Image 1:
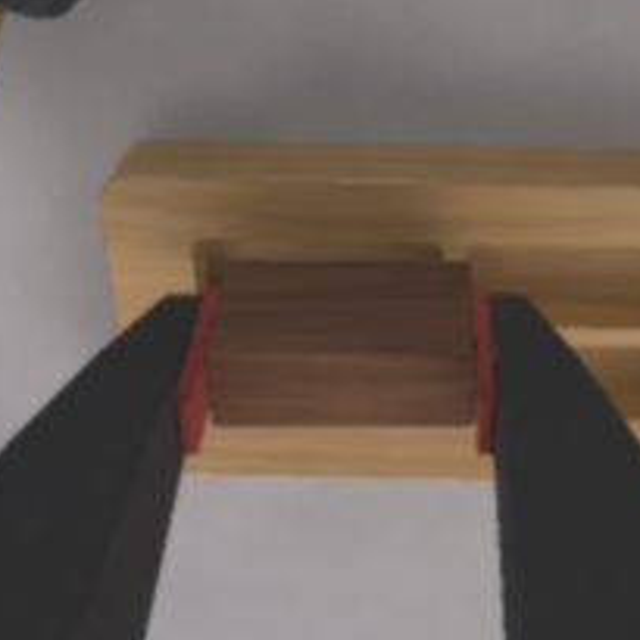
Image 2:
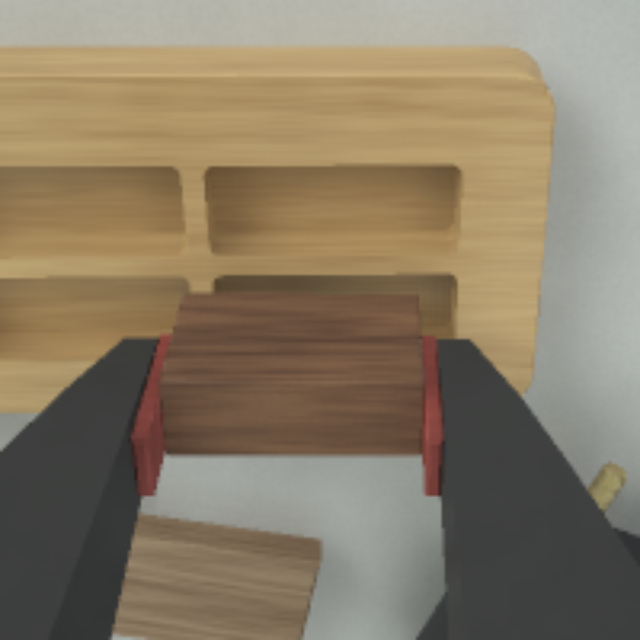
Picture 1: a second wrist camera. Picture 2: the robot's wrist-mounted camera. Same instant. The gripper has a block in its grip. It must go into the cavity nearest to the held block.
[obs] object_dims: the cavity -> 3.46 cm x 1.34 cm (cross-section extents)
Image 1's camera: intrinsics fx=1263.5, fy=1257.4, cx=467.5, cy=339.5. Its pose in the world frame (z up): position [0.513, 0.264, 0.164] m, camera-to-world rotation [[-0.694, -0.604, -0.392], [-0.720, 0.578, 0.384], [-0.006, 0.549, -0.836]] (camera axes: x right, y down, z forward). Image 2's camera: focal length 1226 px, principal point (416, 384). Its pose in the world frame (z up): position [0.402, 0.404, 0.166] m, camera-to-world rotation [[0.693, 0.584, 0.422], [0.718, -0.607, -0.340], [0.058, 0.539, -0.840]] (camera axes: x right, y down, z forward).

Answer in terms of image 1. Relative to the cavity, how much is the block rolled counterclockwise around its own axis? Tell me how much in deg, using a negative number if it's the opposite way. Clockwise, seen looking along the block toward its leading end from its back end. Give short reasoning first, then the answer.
Across its leading end, its midline runs from (231, 295) to (470, 296)
Matched to the cavity, that would run from (231, 295) to (470, 296)
So it's rolled about 0°
Final answer: 0

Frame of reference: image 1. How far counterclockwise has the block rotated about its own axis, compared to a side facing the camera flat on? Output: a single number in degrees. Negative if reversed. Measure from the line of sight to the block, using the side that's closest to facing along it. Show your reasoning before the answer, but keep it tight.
Across its leading end, its midline runs from (231, 295) to (470, 296)
Square to the camera, that would run from (231, 284) to (469, 308)
So it's rolled about 7° counterclockwise
Final answer: 7

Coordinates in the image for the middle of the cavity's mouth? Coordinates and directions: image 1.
(318, 283)

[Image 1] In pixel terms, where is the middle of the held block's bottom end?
(351, 296)

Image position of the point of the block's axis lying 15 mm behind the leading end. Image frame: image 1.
(345, 356)

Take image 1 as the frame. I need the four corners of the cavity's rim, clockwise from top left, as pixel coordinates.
(190, 238), (442, 243), (442, 325), (199, 320)

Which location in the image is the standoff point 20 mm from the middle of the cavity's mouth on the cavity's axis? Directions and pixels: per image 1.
(302, 363)

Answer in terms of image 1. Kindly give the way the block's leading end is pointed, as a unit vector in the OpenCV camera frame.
[-0.03, -0.54, 0.84]

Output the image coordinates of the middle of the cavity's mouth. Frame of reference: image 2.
(336, 316)

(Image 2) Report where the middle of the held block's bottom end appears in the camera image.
(302, 328)

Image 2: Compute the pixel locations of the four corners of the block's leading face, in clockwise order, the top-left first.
(181, 292), (419, 293), (417, 363), (188, 363)

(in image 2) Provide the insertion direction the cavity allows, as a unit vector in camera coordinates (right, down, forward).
[-0.06, -0.54, 0.84]

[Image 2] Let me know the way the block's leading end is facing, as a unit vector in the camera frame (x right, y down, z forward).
[-0.03, -0.54, 0.84]

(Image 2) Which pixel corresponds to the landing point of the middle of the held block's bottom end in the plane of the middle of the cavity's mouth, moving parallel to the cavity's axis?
(302, 316)

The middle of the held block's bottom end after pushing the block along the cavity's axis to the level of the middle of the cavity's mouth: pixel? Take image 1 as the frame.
(353, 283)

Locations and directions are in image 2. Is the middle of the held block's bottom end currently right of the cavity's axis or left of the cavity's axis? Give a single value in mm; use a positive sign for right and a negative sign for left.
-4.8
